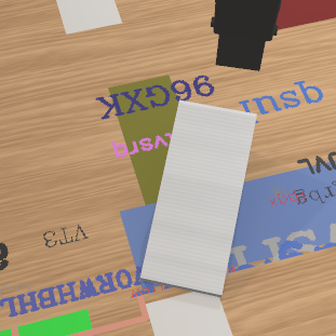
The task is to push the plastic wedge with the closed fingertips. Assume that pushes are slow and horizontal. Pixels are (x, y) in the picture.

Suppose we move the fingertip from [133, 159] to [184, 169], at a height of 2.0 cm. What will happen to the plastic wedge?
It slides along with almost no turn.
